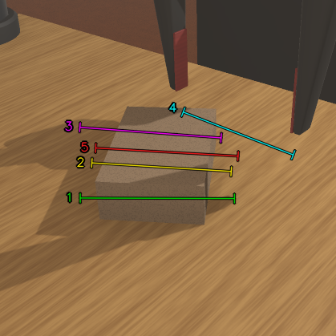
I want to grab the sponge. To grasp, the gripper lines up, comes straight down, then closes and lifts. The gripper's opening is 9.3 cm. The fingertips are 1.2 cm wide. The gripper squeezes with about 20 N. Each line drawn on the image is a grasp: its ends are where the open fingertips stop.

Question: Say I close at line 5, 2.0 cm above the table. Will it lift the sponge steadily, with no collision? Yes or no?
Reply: Yes
